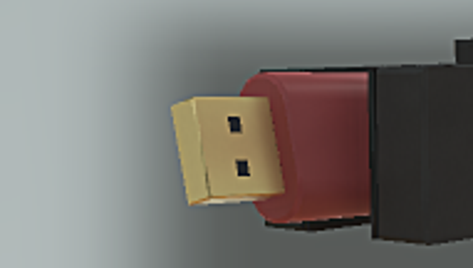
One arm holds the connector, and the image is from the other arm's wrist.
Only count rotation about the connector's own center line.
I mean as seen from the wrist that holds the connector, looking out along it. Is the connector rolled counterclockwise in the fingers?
no
